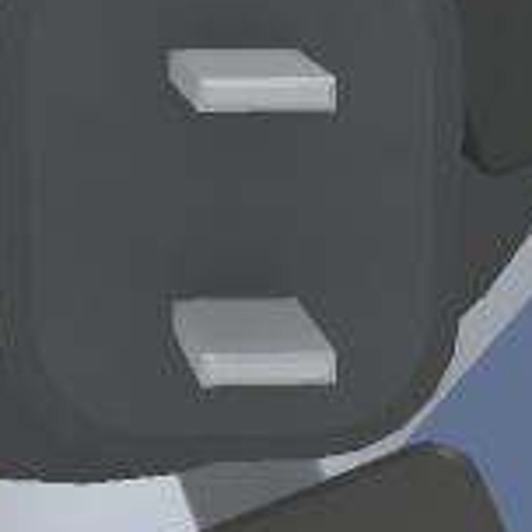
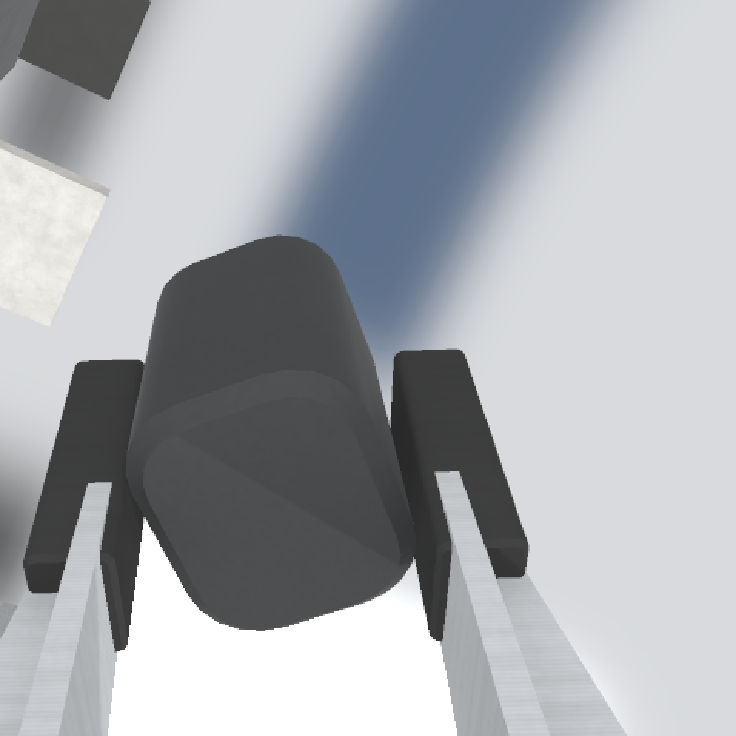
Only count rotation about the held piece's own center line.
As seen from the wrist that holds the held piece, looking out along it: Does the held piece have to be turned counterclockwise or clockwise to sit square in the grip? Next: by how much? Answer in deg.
clockwise, 19.5 degrees
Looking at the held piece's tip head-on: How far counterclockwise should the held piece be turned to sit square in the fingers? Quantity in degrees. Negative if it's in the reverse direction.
19.5
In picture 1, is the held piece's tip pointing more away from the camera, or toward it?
toward
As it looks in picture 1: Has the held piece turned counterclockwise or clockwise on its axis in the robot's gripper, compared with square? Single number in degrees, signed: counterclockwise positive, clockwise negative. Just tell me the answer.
-19.5
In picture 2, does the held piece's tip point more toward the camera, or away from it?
away
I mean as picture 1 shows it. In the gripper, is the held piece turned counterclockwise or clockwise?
clockwise
